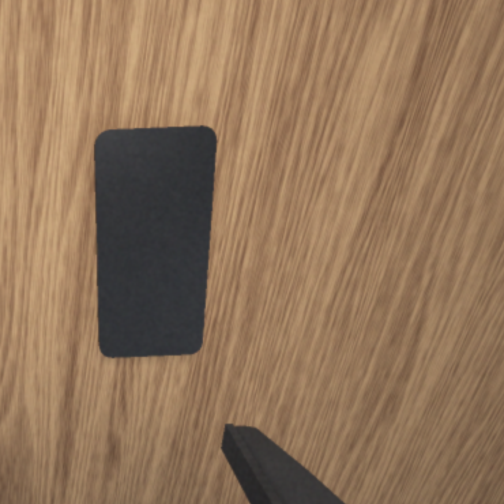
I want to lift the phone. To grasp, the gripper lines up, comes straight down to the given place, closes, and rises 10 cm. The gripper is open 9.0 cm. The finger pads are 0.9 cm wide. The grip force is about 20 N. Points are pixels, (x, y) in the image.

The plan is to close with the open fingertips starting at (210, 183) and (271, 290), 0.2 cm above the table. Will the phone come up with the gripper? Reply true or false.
false
